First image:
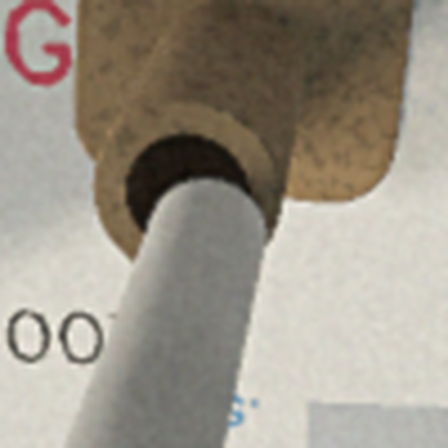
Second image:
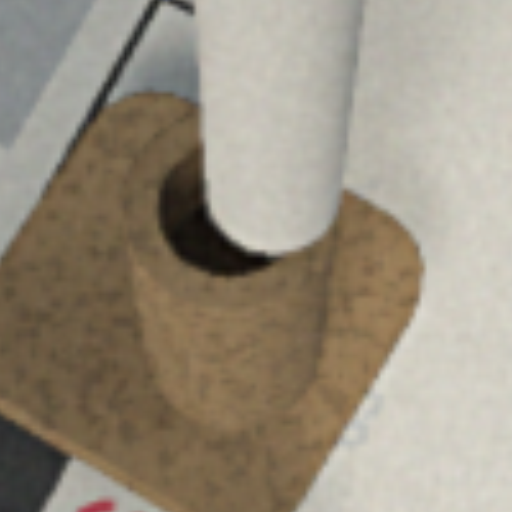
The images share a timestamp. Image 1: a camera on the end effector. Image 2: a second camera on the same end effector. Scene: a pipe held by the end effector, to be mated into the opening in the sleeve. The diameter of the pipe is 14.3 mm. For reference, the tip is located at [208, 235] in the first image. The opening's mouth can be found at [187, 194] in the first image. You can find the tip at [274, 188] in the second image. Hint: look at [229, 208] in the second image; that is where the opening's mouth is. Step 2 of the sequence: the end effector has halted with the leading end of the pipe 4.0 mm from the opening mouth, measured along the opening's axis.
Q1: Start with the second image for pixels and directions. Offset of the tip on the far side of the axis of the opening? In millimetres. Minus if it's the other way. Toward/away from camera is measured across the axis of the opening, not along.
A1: 0.9
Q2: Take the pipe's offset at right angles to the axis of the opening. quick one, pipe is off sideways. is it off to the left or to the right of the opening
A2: to the right
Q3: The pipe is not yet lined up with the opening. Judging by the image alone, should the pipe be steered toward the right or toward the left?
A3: Toward the left
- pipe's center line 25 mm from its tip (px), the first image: [186, 311]
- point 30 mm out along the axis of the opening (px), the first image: [158, 280]
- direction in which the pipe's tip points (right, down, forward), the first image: [0.00, -0.44, 0.90]
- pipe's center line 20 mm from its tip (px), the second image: [276, 120]
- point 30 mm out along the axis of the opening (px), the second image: [226, 105]
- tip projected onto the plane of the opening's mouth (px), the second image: [273, 200]
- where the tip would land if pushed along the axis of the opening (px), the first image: [211, 225]
